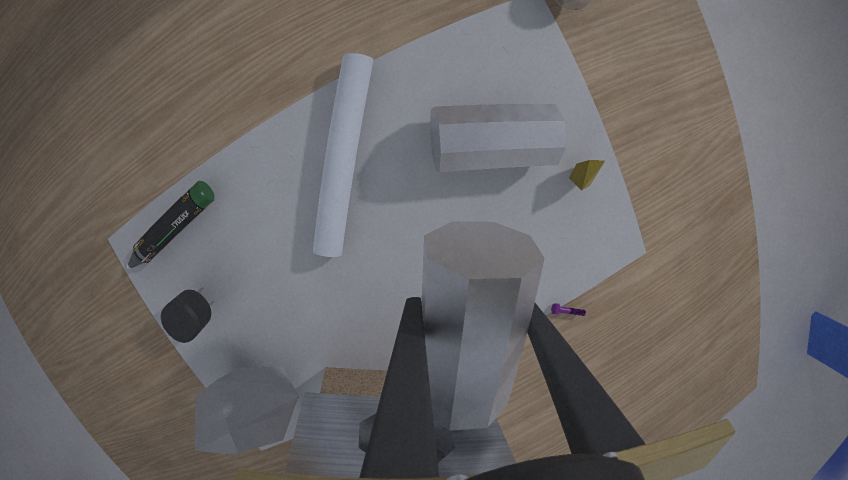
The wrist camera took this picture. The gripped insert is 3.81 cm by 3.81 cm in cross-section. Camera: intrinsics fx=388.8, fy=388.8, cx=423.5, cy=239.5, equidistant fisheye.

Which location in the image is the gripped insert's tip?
(462, 394)
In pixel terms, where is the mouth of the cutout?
(406, 435)
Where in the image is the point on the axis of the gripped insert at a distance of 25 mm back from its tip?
(468, 355)
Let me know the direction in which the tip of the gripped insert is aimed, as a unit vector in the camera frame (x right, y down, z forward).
[-0.03, 0.88, 0.47]
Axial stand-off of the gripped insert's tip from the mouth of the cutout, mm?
12 mm
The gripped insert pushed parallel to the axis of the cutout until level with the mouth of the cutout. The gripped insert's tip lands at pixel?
(458, 415)
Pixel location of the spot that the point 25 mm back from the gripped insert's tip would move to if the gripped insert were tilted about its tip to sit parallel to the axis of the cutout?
(470, 346)
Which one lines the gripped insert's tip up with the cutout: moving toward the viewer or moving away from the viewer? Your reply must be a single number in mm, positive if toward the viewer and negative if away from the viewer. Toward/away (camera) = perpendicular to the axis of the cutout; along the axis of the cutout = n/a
19
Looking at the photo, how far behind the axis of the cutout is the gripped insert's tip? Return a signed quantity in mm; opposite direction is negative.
19
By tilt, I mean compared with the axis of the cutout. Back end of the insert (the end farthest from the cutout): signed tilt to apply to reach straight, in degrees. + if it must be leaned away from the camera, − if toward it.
15°
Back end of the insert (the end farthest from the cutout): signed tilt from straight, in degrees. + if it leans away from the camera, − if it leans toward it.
-15°
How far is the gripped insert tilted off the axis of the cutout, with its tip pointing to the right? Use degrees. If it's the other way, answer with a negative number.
2
